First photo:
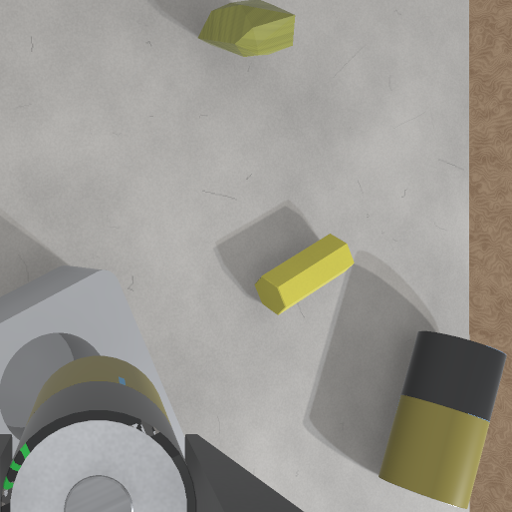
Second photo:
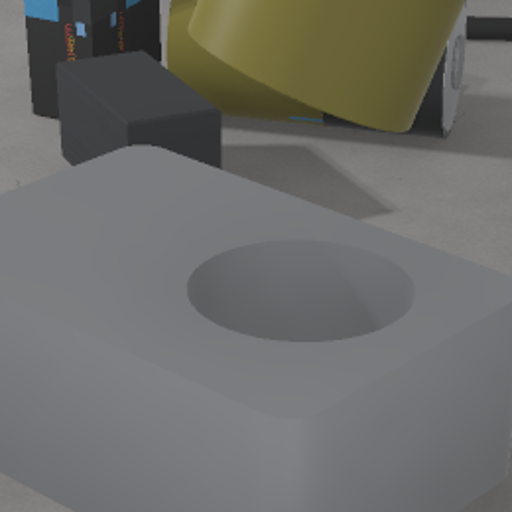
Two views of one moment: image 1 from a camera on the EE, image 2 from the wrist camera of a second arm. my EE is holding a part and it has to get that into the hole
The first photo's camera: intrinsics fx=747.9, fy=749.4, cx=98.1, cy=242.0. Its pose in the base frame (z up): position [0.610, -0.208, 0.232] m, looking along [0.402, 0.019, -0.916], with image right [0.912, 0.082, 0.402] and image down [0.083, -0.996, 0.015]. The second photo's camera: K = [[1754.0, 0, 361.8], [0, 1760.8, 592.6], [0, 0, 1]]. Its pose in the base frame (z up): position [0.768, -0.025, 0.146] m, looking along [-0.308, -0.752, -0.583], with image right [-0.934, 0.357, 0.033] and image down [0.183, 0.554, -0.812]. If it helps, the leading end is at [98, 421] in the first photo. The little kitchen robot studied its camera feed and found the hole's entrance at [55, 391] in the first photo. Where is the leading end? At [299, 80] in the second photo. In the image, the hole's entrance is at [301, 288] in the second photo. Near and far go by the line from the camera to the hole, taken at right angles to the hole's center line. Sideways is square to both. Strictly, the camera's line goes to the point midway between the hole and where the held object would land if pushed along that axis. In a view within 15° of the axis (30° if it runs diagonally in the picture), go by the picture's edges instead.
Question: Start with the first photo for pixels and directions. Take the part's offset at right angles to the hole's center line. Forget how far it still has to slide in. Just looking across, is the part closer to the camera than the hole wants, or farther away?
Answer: farther away
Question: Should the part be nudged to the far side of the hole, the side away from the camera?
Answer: No
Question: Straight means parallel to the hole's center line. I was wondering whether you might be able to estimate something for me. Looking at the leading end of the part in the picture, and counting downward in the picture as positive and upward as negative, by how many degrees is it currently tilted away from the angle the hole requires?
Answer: -12°
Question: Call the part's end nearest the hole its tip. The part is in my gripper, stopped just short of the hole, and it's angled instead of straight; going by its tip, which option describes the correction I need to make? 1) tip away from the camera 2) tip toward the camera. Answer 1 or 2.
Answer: 2
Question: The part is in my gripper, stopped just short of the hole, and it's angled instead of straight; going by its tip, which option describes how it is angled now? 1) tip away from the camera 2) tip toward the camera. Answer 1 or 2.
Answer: 1
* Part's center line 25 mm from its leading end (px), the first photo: [98, 449]
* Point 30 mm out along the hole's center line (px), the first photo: [97, 415]
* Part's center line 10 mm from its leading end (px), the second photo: [327, 10]
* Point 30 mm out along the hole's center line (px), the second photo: [304, 87]
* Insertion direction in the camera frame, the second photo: [-0.03, 0.81, 0.58]
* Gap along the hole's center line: 30.5 mm
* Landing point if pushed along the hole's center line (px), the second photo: [297, 284]
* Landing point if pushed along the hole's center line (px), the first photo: [55, 396]
